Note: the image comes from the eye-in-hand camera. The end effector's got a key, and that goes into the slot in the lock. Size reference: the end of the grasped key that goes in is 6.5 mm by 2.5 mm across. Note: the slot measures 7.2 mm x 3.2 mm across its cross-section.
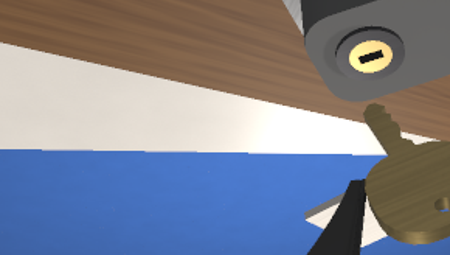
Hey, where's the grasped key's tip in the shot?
x=371, y=107
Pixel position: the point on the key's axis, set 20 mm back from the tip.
x=400, y=148
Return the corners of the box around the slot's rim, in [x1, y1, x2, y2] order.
[357, 49, 384, 64]
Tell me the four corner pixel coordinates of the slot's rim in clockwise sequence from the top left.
x=357, y=57, x=381, y=49, x=384, y=56, x=361, y=64
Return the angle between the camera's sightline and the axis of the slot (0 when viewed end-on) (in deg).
44°
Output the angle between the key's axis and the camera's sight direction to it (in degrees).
36°
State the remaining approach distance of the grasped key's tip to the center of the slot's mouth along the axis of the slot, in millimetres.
19 mm
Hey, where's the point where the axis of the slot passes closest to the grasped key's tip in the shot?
x=381, y=107
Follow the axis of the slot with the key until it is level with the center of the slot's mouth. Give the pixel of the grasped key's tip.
x=362, y=57
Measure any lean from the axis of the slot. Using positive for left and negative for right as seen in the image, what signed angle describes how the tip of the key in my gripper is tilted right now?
15°
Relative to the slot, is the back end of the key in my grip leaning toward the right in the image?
Yes
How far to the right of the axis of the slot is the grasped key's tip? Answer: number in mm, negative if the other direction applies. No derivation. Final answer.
-2
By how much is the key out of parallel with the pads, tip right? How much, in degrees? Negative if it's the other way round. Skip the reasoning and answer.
-25
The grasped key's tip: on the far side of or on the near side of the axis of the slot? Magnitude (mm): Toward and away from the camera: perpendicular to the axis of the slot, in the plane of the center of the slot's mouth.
0 mm
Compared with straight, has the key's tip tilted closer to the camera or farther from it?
Farther from the camera.
